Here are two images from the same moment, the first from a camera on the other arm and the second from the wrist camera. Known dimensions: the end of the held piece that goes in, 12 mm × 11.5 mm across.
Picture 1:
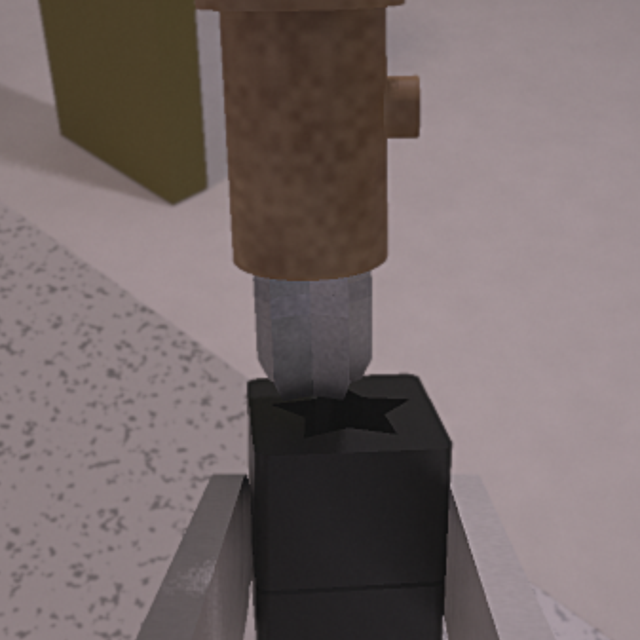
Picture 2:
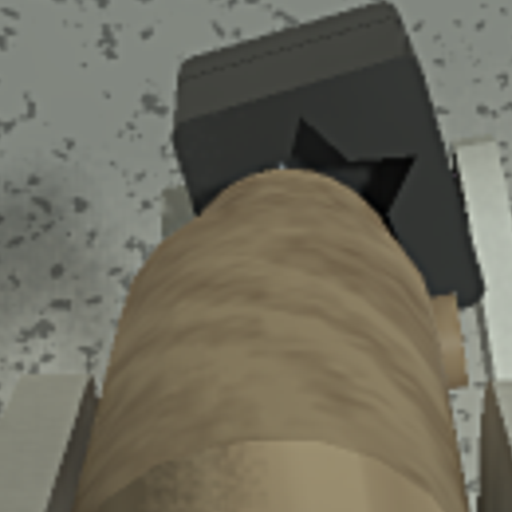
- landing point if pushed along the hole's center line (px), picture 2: (291, 224)
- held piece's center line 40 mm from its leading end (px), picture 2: (289, 437)
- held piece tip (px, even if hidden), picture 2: (292, 235)
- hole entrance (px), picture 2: (330, 214)
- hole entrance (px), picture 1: (343, 410)
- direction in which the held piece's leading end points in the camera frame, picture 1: [0.02, 0.94, 0.34]

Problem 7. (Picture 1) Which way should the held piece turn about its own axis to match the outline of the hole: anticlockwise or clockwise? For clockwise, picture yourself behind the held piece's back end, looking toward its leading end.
anticlockwise
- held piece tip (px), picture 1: (314, 385)
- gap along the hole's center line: 3.0 mm
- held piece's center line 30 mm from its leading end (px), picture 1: (305, 88)
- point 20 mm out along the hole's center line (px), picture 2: (343, 295)

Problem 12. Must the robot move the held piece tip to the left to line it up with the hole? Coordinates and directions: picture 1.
no
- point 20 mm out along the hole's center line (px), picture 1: (346, 223)

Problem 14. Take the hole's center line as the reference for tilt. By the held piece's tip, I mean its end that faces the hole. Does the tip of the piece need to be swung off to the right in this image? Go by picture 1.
No.

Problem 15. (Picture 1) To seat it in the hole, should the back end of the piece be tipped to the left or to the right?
right
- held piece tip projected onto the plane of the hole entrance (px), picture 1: (314, 411)
